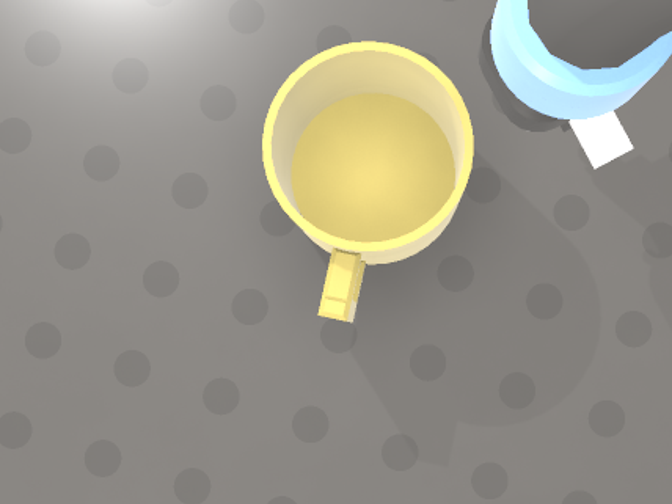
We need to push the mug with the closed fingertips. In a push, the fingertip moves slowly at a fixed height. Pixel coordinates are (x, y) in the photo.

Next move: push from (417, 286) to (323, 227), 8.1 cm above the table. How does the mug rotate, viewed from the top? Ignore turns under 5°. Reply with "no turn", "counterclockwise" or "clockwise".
clockwise
